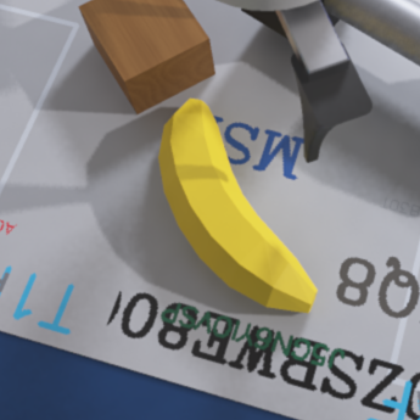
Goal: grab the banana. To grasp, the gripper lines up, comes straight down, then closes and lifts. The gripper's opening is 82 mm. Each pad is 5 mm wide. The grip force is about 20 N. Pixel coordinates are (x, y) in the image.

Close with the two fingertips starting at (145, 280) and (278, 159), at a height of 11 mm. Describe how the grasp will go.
It's held firmly, and lifts cleanly.
